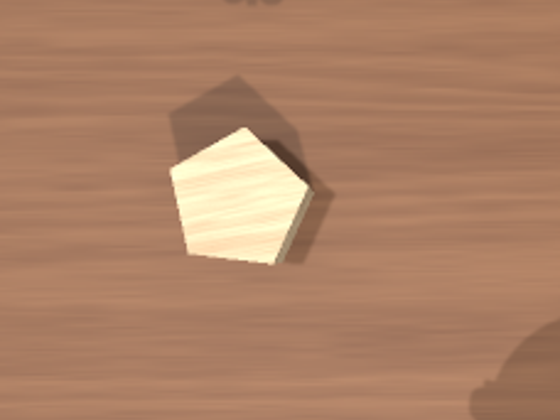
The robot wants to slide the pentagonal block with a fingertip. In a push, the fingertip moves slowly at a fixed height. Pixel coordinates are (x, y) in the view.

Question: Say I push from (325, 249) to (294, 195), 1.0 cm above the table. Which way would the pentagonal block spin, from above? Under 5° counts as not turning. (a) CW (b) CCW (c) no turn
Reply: b
